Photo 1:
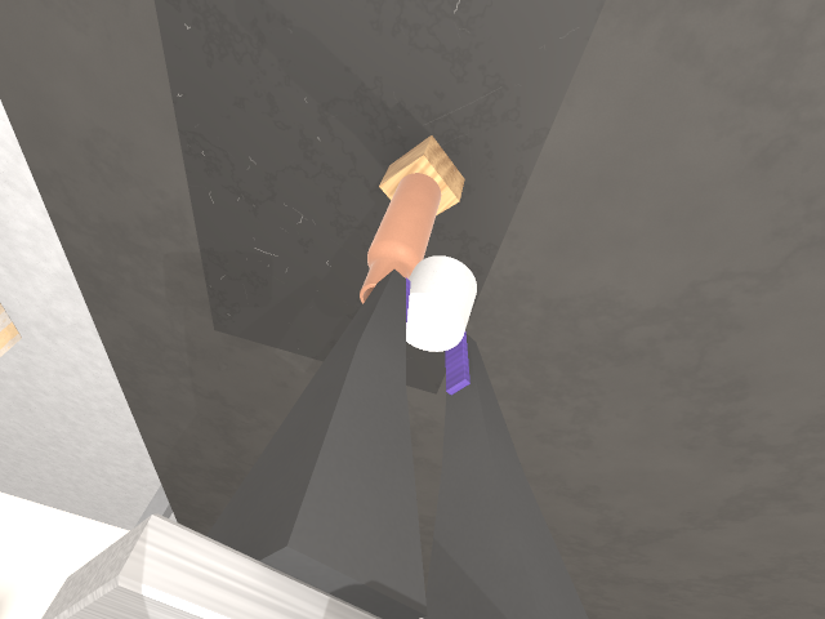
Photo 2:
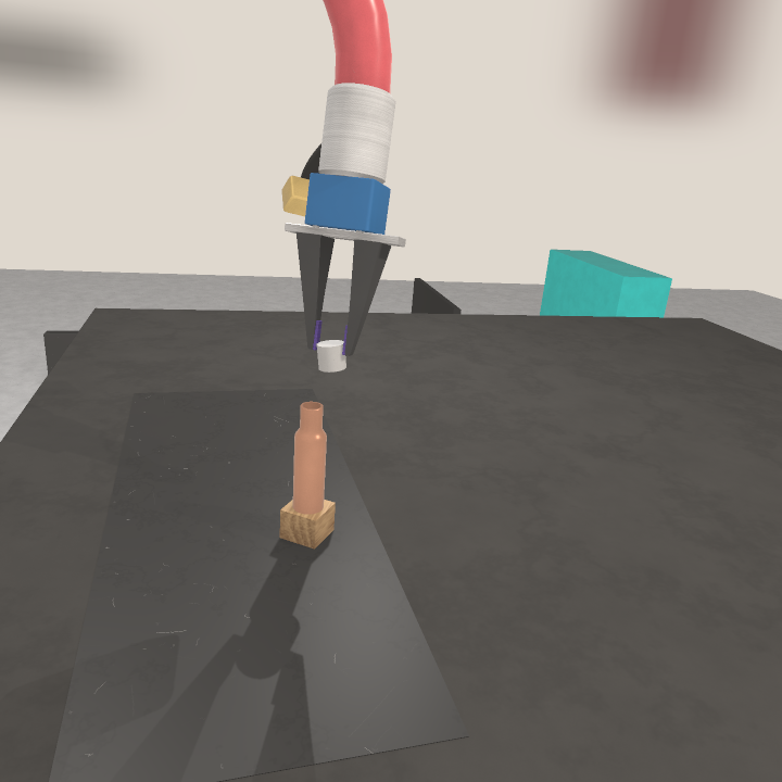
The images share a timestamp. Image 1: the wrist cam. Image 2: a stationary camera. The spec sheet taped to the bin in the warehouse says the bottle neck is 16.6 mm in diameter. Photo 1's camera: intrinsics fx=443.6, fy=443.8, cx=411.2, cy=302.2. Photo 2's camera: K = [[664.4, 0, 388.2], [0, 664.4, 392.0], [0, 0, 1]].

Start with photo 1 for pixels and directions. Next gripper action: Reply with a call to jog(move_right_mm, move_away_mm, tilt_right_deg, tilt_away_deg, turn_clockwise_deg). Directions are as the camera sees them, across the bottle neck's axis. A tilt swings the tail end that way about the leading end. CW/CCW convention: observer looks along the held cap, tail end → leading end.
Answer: jog(-19.9, 32.6, 7, 4, 0)
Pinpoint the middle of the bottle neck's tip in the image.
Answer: (379, 300)
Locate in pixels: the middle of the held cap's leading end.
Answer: (443, 284)
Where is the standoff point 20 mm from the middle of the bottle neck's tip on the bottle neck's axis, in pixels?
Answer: (366, 336)
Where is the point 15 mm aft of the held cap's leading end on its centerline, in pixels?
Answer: (431, 313)
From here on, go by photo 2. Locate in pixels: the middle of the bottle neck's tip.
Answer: (311, 405)
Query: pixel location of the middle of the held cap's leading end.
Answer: (332, 368)
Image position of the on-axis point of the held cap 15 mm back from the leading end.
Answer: (331, 349)
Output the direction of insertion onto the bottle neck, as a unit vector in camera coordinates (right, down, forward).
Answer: [-0.07, 0.93, 0.35]
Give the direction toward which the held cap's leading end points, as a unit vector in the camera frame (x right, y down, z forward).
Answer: [0.05, 0.95, 0.32]
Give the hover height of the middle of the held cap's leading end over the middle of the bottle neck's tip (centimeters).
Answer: 1.73 cm
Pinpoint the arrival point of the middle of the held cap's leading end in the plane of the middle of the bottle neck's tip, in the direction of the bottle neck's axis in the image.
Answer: (331, 389)
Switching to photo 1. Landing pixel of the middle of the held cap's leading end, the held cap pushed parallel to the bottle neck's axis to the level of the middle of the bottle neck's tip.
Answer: (451, 252)
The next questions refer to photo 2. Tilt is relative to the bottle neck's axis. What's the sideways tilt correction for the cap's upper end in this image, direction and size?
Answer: Right, 7°
